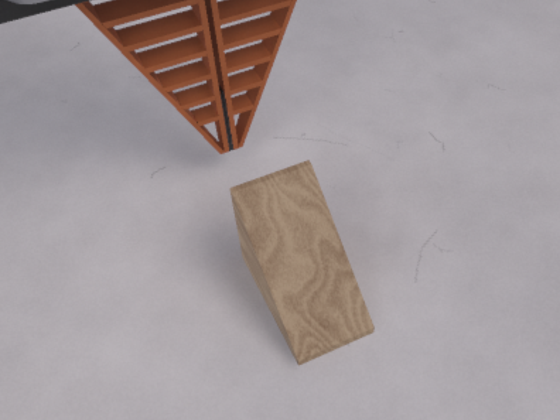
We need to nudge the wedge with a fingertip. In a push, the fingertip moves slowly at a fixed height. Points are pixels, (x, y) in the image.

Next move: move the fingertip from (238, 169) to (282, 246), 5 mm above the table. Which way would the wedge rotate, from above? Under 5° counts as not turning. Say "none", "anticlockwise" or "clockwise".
none
